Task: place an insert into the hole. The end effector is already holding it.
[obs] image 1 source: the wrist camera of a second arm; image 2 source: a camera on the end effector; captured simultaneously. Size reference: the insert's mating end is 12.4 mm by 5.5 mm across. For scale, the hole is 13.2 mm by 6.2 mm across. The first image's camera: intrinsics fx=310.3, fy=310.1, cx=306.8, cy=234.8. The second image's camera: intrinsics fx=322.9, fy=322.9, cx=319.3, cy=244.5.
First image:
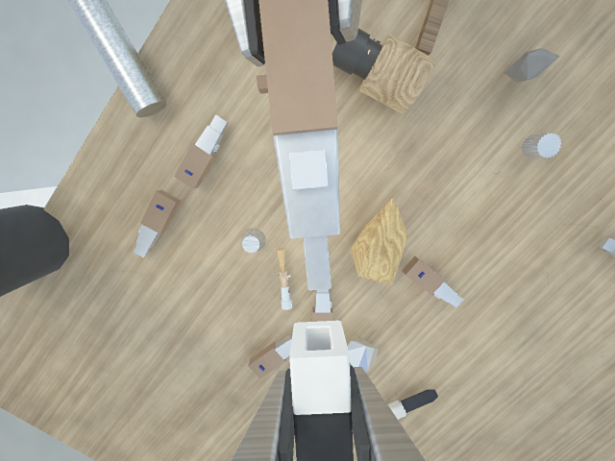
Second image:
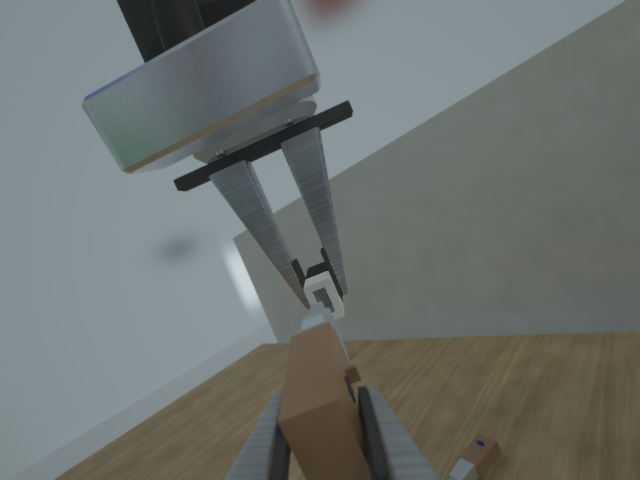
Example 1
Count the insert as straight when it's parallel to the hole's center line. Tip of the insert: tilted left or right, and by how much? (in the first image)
Right by 2°
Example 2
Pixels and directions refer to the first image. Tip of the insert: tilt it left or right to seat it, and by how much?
Left by 2°
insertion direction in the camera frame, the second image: [0.02, -0.19, 0.98]
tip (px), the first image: [319, 282]
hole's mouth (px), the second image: [324, 302]
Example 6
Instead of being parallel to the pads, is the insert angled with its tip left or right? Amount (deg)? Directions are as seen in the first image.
0 deg
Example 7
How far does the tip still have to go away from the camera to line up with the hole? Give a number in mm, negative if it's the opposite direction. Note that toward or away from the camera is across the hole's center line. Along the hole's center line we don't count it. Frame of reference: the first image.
-0.2
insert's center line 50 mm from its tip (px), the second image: [325, 387]
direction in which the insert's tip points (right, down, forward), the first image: [0.09, 0.99, 0.11]
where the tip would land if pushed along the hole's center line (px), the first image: [322, 336]
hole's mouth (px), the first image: [318, 336]
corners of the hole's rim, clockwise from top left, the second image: [312, 292], [324, 287], [335, 312], [323, 316]
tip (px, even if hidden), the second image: [321, 315]
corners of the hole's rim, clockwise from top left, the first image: [306, 327], [329, 325], [332, 348], [305, 350]
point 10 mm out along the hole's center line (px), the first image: [316, 298]
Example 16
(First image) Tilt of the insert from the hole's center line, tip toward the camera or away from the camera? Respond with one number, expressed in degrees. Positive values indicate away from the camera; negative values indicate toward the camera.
0
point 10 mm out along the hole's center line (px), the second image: [323, 310]
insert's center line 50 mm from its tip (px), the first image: [300, 71]
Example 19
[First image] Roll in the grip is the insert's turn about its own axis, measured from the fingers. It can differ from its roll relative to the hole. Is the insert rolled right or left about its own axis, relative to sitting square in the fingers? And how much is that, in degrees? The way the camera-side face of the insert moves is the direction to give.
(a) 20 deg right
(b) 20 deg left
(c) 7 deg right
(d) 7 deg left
a
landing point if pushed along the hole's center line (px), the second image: [322, 303]
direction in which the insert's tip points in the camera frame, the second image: [-0.01, -0.18, 0.98]
